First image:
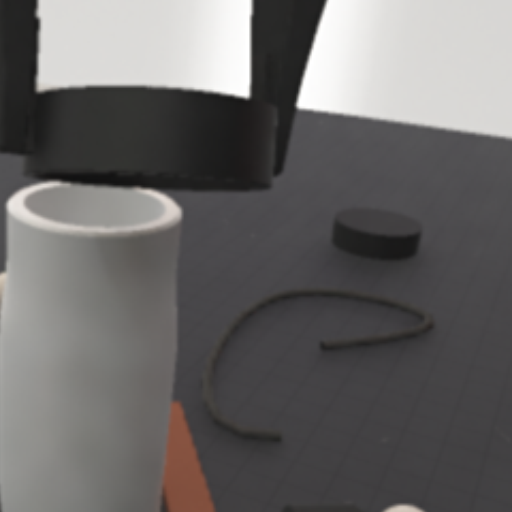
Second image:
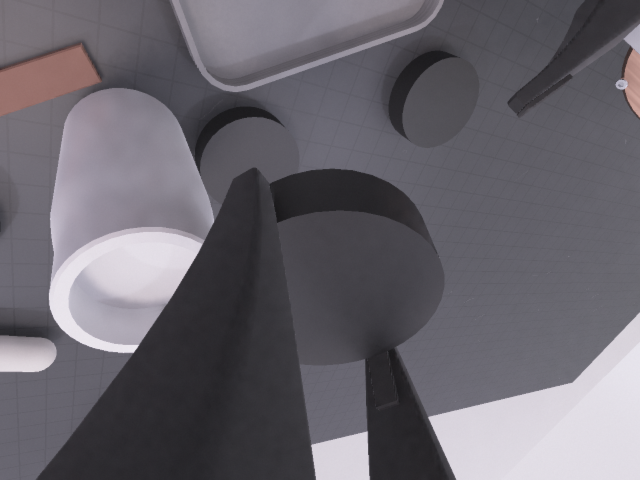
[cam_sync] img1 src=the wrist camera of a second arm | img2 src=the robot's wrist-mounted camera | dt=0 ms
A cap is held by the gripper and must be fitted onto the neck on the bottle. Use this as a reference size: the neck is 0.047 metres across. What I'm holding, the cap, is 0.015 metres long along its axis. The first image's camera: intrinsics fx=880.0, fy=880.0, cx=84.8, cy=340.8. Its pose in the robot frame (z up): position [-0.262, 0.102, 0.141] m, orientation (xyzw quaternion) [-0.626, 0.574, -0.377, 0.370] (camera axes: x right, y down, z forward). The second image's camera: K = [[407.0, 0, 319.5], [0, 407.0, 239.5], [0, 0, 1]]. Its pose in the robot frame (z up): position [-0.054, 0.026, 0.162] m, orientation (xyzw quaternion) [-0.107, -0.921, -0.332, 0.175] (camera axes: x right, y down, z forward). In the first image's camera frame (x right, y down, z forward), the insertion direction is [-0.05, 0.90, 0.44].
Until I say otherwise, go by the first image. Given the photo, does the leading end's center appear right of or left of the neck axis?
right

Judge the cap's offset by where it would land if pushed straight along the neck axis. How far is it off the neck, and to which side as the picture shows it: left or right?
11.7 mm to the right

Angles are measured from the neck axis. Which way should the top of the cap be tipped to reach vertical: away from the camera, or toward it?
toward

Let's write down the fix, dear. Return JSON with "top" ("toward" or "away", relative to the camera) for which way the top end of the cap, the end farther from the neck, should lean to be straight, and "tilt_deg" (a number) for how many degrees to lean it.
{"top": "toward", "tilt_deg": 19}

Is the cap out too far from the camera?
No
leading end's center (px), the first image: (145, 182)
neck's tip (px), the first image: (94, 204)
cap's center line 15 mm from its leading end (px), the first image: (150, 109)
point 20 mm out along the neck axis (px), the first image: (98, 129)
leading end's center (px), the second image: (325, 256)
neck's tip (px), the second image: (147, 297)
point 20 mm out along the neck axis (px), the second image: (155, 352)
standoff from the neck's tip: 20.1 mm
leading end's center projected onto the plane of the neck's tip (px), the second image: (298, 214)
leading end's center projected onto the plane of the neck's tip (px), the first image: (138, 271)

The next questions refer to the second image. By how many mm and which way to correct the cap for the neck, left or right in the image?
47.7 mm left

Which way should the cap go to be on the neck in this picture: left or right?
left

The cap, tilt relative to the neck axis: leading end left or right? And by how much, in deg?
right, 19°
